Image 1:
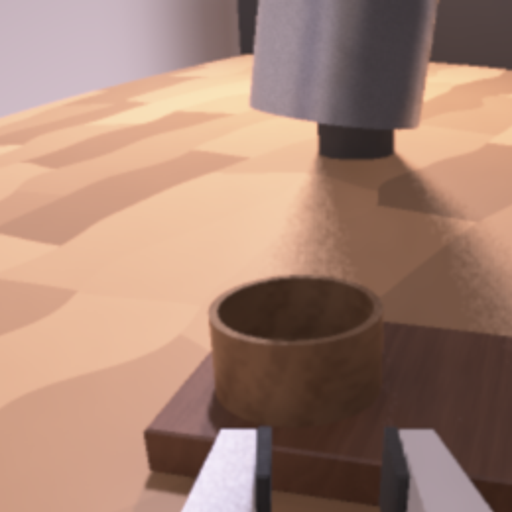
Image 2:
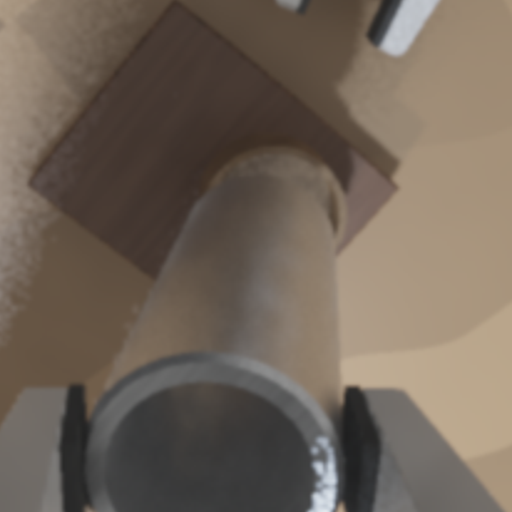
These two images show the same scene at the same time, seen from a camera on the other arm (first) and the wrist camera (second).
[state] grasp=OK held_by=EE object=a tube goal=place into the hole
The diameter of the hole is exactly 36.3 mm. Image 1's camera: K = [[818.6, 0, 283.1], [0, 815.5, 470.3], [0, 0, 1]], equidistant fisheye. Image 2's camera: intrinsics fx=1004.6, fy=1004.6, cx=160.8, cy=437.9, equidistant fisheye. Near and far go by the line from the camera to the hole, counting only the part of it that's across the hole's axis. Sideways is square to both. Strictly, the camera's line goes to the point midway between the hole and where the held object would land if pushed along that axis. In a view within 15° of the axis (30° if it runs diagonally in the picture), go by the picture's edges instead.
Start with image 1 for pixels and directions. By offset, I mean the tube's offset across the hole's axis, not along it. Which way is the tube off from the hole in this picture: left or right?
right

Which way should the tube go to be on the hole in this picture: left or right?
left

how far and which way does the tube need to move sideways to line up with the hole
9.7 mm left

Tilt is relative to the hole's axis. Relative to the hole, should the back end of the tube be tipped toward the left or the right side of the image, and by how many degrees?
Toward the left side, 8.1 degrees

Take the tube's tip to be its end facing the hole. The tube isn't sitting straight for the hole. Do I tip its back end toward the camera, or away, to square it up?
Toward
